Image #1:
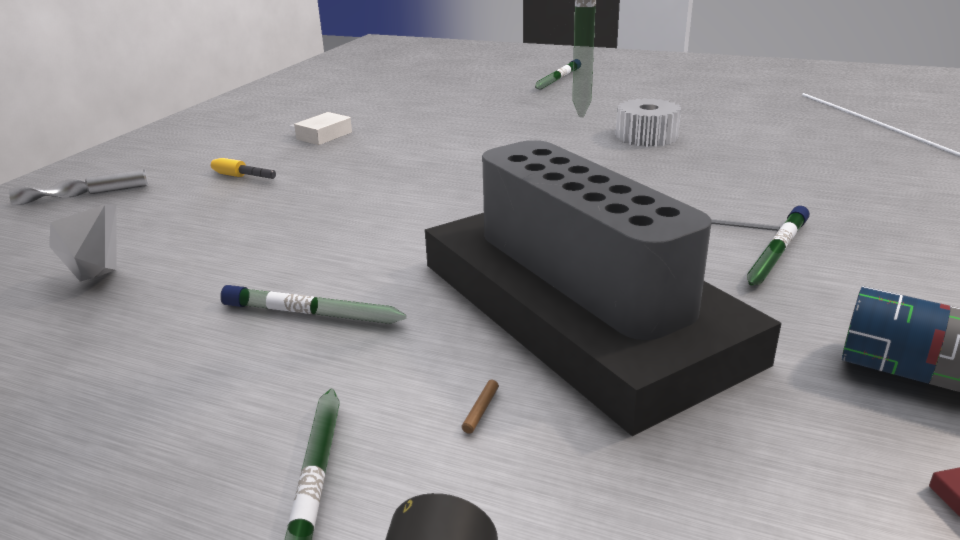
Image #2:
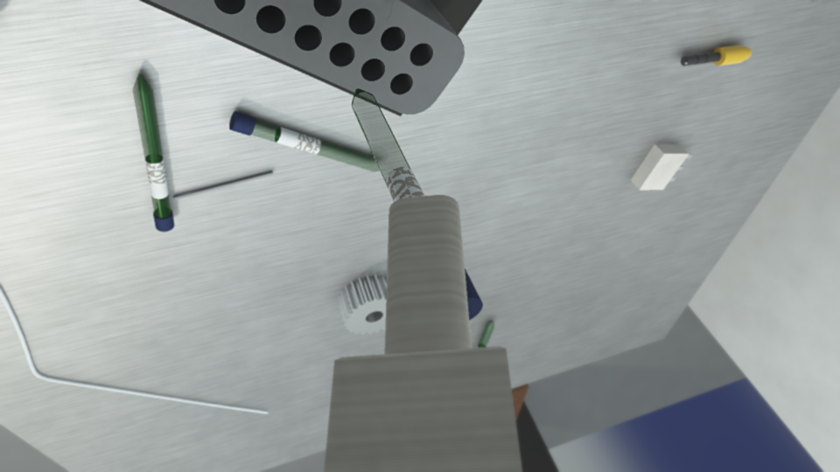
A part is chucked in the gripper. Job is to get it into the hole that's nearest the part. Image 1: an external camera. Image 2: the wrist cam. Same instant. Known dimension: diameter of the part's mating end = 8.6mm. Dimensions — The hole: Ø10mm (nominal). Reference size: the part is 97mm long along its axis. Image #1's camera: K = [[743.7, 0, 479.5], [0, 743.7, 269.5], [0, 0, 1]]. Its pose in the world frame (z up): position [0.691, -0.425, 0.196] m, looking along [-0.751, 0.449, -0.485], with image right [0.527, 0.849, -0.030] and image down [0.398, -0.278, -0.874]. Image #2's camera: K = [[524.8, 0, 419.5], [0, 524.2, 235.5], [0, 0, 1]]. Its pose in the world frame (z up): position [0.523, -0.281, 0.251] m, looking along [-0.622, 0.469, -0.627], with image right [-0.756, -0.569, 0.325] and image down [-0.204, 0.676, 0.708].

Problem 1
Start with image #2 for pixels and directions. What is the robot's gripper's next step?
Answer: It's lined up and straight, so slide it straight in.
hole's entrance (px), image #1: (578, 169)
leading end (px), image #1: (581, 116)
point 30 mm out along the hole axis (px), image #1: (580, 106)
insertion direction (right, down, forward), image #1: [0.03, 0.87, 0.48]
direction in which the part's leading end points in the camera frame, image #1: [0.03, 0.87, 0.48]
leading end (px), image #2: (358, 91)
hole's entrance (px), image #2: (342, 54)
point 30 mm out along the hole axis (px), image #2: (362, 97)
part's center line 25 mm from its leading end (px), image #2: (377, 132)
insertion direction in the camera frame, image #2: [-0.32, -0.71, 0.63]
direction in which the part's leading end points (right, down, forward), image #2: [-0.33, -0.71, 0.63]
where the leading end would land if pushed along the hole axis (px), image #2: (341, 55)
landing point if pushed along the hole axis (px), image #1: (579, 169)
